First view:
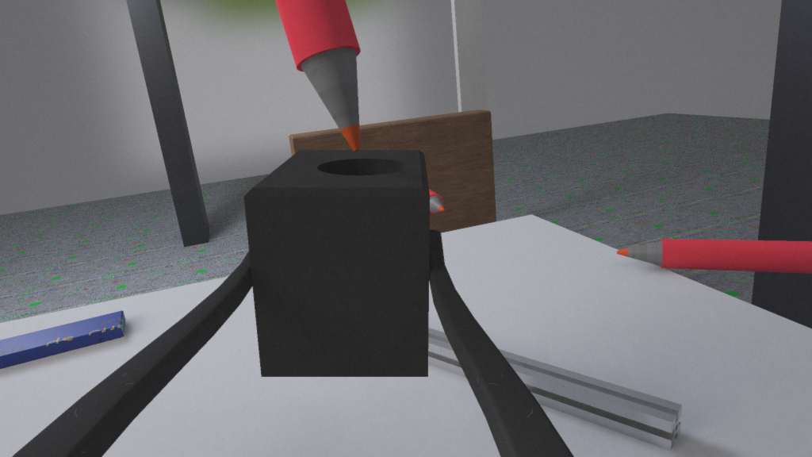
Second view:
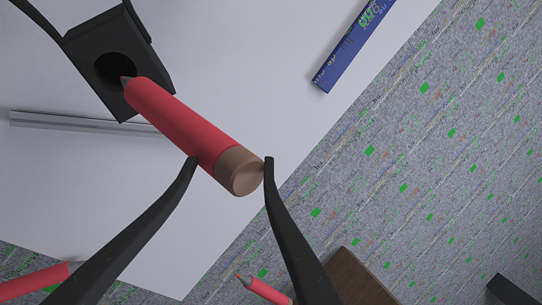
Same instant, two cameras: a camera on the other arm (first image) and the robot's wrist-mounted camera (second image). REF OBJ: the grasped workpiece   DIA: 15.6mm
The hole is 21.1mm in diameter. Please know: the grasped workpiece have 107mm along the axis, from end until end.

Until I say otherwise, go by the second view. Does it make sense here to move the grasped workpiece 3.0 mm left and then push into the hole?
Not yet. Swing the grasped workpiece's back end 21.9 deg left, pivoting on its leading end. Then make that move, and push it straight in.
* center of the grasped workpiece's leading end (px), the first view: (356, 150)
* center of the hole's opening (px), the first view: (362, 166)
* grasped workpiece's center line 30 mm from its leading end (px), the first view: (318, 26)
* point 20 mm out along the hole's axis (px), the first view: (360, 77)
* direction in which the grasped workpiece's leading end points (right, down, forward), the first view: [0.29, 0.95, 0.06]
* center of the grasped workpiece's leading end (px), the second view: (121, 77)
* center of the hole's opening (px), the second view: (115, 72)
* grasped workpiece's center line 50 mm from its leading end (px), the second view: (167, 114)
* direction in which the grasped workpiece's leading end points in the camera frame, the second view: [-0.66, -0.45, 0.60]
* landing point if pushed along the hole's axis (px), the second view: (121, 75)
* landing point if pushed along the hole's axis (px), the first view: (357, 164)
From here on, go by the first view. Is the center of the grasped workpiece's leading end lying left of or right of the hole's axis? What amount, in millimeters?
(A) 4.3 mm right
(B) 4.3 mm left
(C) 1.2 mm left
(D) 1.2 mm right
C
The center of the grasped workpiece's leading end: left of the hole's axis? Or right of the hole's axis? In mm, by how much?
left, 1.2 mm
